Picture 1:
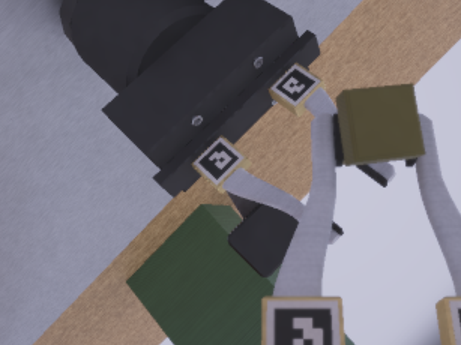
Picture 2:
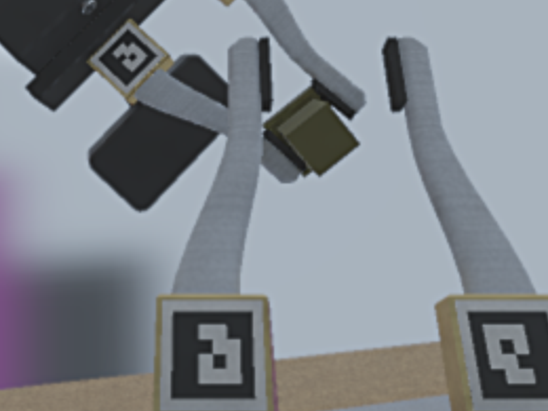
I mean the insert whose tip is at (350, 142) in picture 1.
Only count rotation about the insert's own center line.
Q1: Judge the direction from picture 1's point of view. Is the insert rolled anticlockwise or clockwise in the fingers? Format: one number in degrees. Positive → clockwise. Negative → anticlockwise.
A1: -7

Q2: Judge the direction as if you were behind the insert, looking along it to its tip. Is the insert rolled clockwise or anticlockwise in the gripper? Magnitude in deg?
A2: 7° anticlockwise

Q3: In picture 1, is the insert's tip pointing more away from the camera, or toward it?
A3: away
